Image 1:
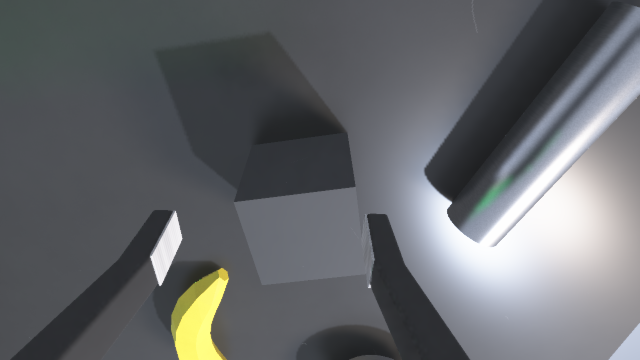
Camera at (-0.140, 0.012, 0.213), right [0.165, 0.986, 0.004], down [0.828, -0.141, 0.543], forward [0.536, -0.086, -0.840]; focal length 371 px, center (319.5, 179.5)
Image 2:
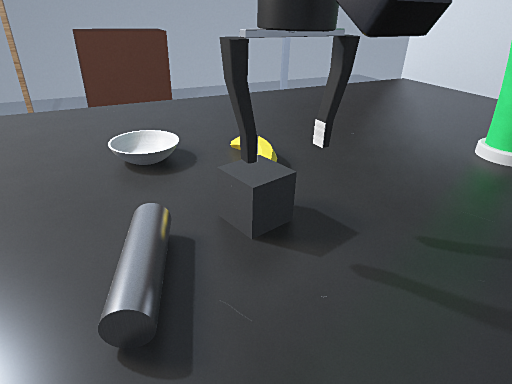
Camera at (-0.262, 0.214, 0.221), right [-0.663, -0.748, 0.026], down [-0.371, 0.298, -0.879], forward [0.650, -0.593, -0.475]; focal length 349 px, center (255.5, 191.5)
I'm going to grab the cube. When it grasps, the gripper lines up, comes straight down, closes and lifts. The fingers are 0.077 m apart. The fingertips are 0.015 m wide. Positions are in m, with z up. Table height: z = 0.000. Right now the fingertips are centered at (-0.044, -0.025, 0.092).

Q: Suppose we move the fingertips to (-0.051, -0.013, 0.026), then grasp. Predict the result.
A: The fingers miss it, and close on air.
